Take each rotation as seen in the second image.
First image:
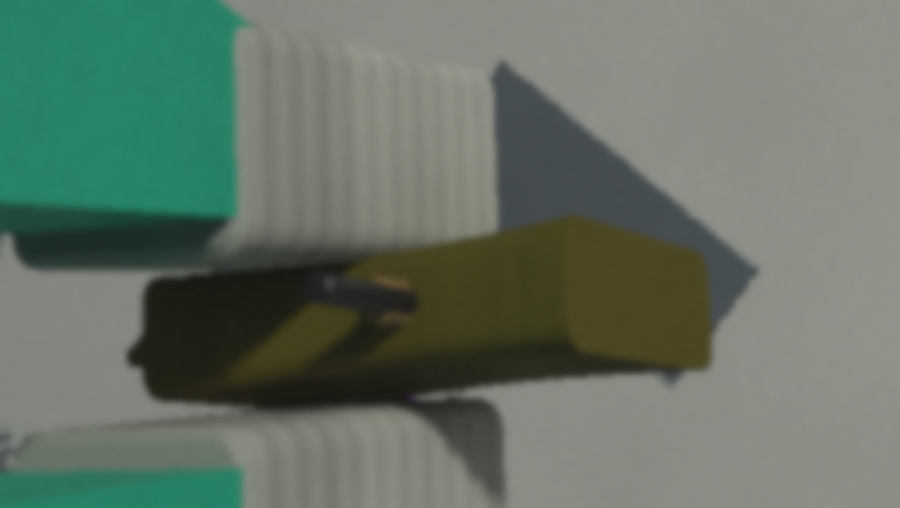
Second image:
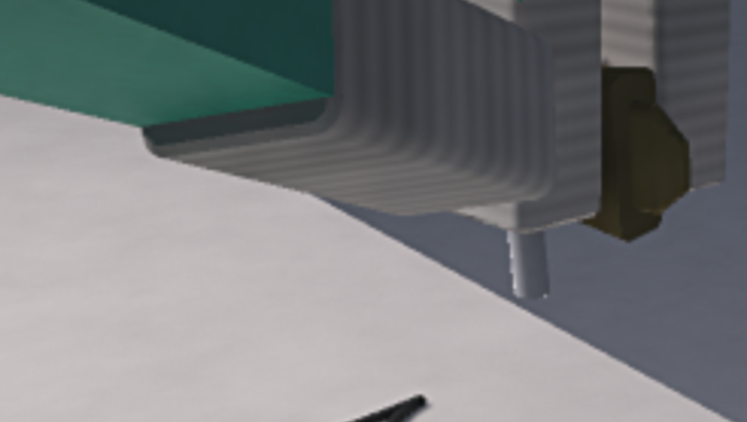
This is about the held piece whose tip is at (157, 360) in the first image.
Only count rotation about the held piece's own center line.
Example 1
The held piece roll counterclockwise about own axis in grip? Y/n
yes
